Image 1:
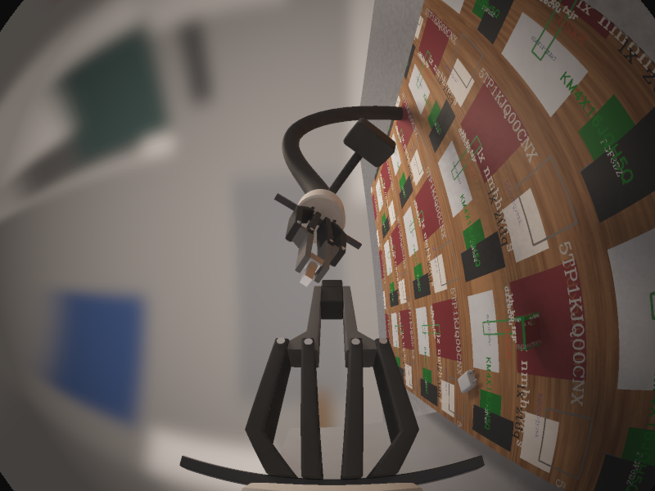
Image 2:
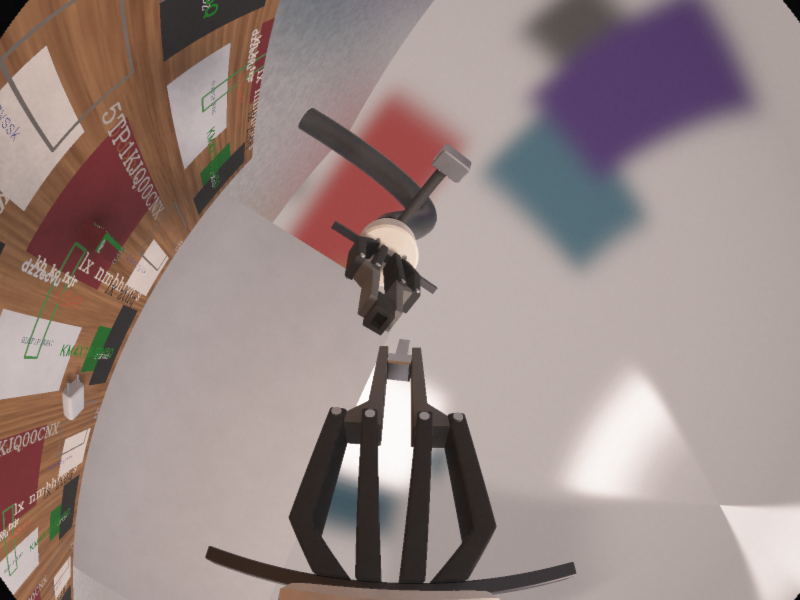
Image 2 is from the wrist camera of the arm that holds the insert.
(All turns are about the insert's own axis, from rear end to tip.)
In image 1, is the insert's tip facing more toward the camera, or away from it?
Toward
